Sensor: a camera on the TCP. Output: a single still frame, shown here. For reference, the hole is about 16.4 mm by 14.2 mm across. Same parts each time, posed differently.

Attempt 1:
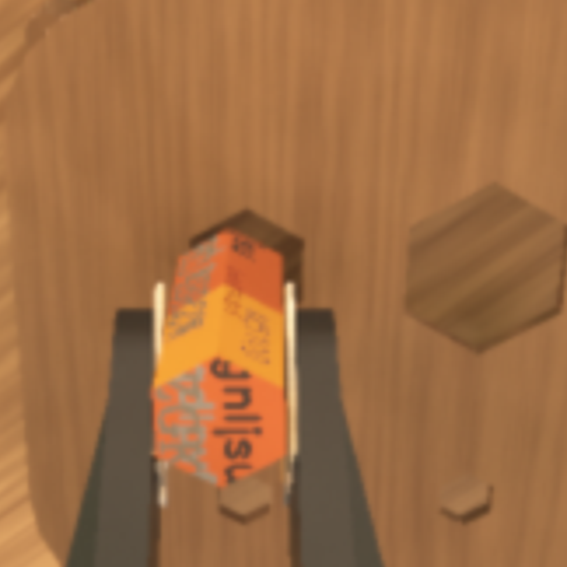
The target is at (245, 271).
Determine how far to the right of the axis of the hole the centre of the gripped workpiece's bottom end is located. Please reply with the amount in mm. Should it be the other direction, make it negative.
-1.8

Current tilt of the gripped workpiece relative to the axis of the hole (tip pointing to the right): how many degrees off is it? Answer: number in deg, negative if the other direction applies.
2

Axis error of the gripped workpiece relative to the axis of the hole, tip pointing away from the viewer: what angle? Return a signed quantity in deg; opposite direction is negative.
0

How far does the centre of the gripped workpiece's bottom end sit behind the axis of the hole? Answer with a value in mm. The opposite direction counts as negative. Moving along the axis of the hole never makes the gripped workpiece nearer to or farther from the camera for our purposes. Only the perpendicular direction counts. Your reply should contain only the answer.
0.0
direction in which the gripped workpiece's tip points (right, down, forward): [0.04, -0.40, 0.92]
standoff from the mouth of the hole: 4.0 mm

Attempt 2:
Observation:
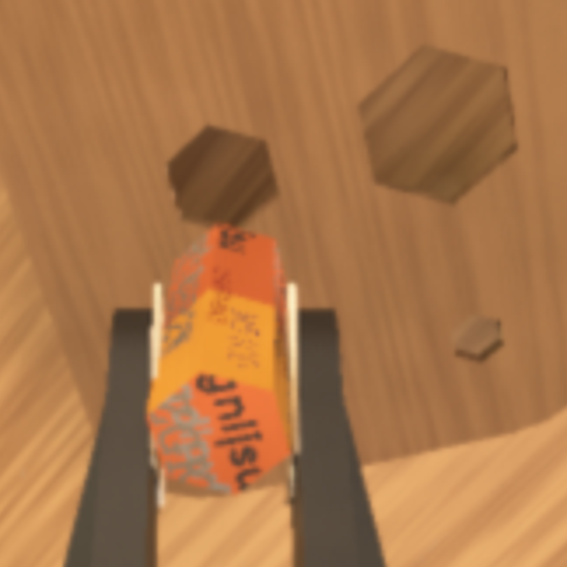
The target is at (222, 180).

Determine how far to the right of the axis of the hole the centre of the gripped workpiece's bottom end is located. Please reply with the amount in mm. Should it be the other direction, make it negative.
0.7

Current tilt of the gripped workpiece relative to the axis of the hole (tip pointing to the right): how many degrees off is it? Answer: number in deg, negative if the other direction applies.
3

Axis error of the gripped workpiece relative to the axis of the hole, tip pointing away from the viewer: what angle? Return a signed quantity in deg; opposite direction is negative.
0

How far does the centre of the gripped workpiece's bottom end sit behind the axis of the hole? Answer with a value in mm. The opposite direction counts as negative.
3.9
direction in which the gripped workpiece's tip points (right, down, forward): [0.04, -0.46, 0.89]
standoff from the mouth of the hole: 22.5 mm

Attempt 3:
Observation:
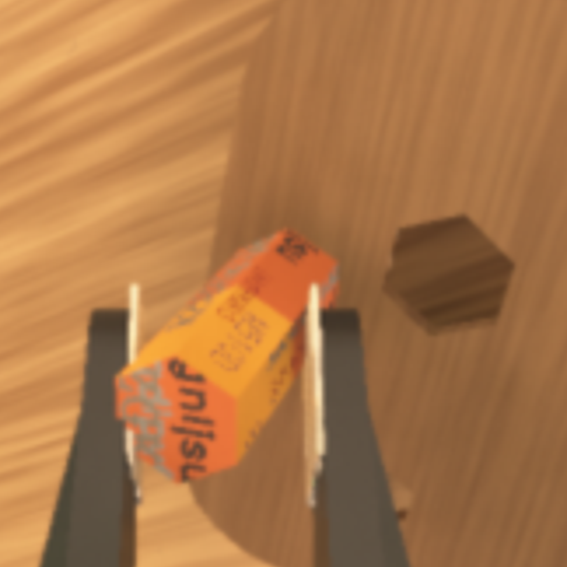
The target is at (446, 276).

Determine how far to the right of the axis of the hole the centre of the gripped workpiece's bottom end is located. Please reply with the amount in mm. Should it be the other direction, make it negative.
-18.2

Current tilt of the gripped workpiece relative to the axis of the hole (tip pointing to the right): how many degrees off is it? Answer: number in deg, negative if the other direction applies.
0

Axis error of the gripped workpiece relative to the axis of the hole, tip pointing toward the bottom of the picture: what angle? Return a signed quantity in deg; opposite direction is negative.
1
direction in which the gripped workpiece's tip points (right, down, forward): [0.34, -0.40, 0.85]
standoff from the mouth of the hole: 4.0 mm

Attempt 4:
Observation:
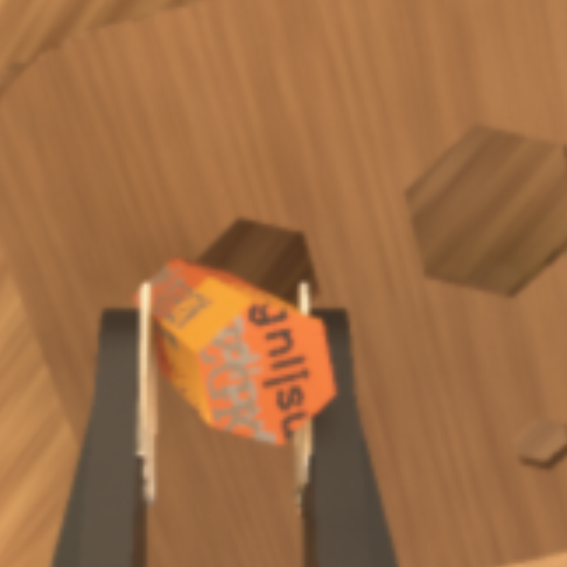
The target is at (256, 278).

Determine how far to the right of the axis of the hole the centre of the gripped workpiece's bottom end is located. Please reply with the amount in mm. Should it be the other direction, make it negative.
-8.5

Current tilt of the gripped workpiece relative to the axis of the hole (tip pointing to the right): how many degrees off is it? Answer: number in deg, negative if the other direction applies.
-14

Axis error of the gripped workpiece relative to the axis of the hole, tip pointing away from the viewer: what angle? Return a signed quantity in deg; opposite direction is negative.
13

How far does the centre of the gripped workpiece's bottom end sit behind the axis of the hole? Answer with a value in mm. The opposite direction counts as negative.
3.0
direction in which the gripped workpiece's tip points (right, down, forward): [-0.24, -0.17, 0.96]
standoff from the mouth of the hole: 4.3 mm

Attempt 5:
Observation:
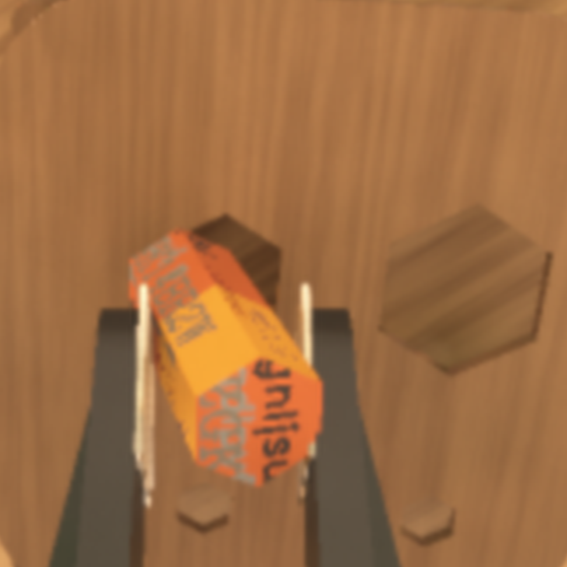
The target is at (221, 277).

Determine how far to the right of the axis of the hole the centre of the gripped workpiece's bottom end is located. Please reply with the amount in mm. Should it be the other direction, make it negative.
-5.0

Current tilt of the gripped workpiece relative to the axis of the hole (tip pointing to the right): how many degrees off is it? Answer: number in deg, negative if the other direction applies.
-14

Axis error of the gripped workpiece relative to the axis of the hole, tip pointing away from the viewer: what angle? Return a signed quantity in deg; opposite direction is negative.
0

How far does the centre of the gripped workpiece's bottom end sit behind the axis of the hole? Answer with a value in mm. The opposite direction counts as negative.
0.3
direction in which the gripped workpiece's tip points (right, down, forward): [-0.24, -0.40, 0.88]
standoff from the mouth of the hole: 1.7 mm

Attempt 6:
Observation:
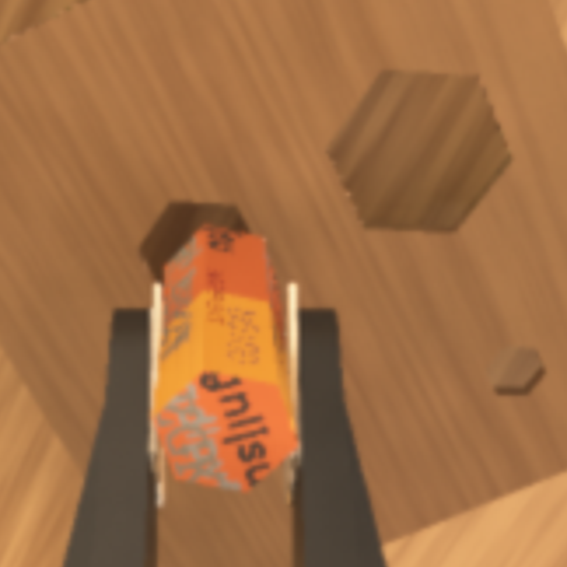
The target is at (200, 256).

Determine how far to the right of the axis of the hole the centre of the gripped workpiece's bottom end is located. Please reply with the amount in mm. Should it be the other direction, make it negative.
2.8

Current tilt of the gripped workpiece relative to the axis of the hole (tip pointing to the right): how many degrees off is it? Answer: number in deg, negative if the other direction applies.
0

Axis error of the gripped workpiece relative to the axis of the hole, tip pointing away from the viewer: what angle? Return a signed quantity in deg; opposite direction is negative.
-2

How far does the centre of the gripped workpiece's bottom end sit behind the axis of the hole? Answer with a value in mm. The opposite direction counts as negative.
0.0
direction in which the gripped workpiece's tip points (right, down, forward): [-0.01, -0.45, 0.90]
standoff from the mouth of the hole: 6.8 mm

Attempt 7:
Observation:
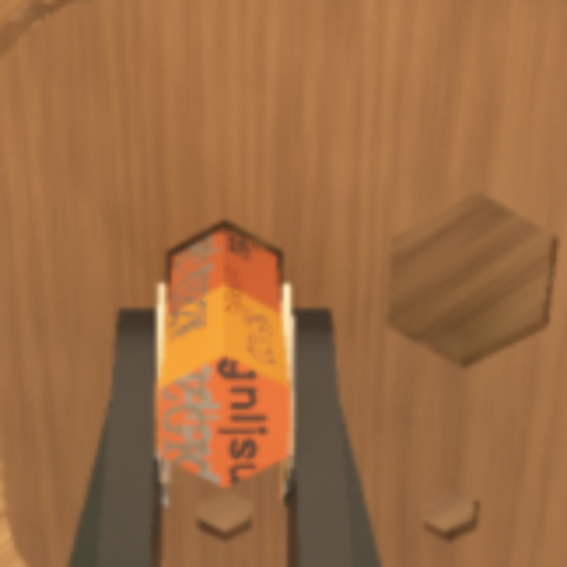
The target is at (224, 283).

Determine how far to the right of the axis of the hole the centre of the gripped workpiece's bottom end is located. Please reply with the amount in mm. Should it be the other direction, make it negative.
0.0

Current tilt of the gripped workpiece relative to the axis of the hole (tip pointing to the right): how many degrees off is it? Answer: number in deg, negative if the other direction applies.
0

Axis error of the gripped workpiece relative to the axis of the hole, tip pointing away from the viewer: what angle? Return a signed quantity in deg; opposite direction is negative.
0

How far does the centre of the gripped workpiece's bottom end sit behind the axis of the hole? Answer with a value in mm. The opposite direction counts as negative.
0.0
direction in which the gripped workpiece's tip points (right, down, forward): [0.00, -0.40, 0.92]
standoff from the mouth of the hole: 0.2 mm

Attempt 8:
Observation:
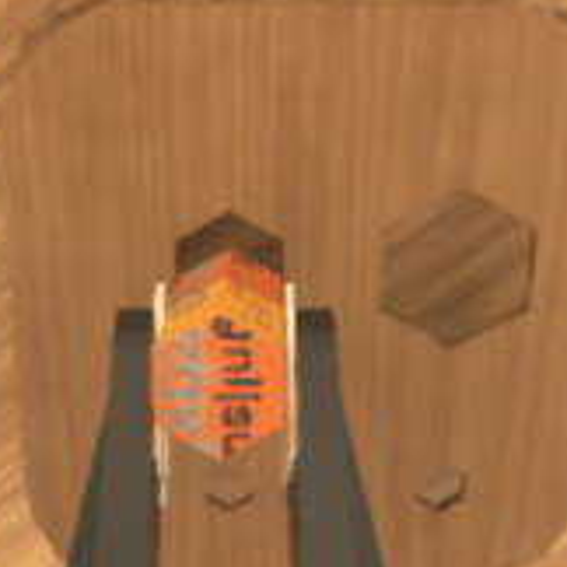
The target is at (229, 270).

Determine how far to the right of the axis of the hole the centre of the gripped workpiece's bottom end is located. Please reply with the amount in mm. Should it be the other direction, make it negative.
0.1

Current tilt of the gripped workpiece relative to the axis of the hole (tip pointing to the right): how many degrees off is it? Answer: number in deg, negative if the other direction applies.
2

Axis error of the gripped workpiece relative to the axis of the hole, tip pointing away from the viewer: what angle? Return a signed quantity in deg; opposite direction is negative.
10

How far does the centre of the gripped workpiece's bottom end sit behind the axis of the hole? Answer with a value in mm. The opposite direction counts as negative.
0.0
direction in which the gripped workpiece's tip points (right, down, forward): [0.04, -0.23, 0.97]
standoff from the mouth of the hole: 12.1 mm
